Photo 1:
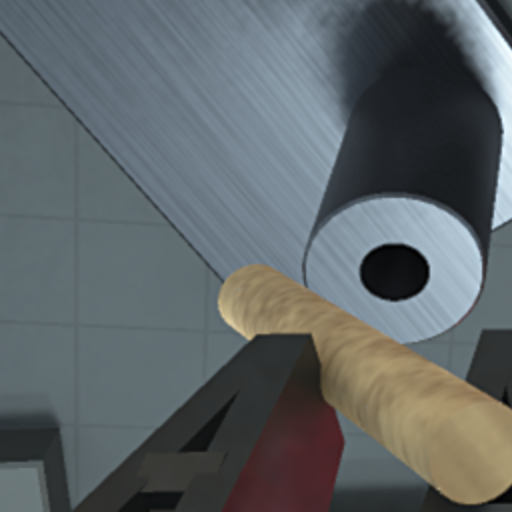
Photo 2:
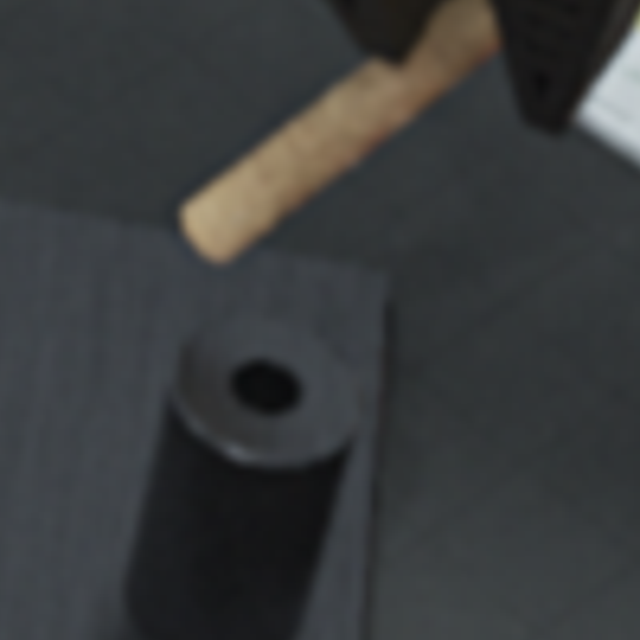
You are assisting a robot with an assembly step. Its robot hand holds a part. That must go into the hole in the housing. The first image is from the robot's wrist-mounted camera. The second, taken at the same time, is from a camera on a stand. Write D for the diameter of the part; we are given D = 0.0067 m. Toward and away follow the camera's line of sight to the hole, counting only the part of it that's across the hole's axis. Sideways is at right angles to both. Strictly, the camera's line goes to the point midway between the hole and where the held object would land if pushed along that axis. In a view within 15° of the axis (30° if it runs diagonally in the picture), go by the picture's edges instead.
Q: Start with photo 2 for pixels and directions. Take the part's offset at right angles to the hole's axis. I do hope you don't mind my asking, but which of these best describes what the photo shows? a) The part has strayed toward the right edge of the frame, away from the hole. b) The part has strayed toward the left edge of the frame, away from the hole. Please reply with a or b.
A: b

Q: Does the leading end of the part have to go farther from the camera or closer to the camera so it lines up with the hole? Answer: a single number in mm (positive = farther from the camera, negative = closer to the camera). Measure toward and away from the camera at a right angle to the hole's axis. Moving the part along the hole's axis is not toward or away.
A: -9
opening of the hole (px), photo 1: [394, 272]
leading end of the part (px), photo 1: [253, 297]
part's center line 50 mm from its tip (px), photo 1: [412, 406]
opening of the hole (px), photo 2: [266, 387]
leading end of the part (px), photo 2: [208, 232]
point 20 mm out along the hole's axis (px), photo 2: [300, 253]
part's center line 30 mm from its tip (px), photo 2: [411, 73]
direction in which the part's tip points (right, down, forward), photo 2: [-0.60, 0.61, 0.52]
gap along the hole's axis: 10 mm
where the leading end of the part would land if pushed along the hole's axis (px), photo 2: [192, 299]
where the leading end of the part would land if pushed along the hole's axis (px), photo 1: [273, 244]
